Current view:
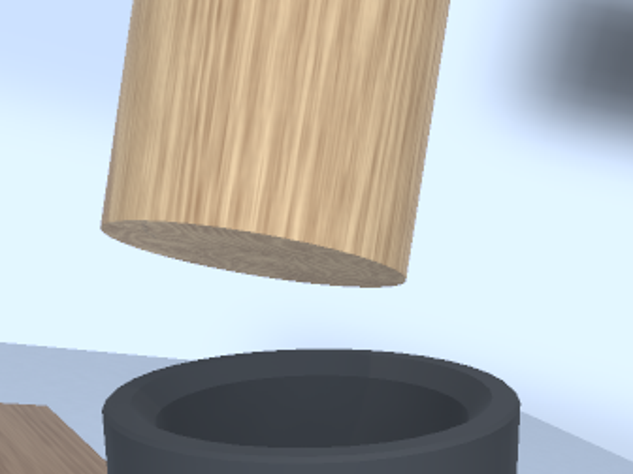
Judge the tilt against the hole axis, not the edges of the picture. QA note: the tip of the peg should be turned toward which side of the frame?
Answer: Right
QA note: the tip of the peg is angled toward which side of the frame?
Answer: Left
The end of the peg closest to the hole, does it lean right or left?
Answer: It leans left.
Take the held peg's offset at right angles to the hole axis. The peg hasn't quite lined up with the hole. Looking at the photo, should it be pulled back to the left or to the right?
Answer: It should be pulled back to the right.
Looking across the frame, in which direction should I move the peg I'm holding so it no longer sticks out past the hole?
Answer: To the right.
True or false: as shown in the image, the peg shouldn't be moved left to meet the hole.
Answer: True
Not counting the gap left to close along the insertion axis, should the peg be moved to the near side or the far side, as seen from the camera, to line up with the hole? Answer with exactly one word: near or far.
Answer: near
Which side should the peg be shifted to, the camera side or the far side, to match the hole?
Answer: The camera side, 5.6 mm.
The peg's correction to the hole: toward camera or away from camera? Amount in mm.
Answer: Toward camera, 5.6 mm.
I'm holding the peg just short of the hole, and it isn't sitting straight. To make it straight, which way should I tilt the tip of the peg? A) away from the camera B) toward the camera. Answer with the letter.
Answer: A
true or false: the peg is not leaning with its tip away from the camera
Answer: true
